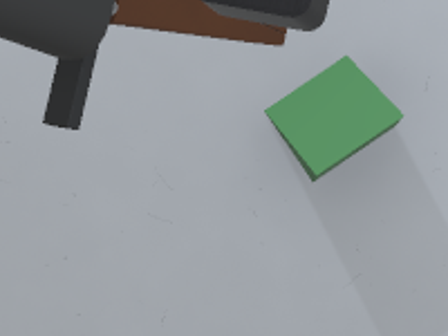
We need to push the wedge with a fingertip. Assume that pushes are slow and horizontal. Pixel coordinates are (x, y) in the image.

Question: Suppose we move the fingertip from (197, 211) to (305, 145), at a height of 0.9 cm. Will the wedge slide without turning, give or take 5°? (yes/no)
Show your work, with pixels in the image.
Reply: In the image, it goes mostly right.
The center of mass is at (338, 125).
The push's line passes through the center of mass.
Pushing right, through the center of mass, slides it with almost no turn.
Answer: yes
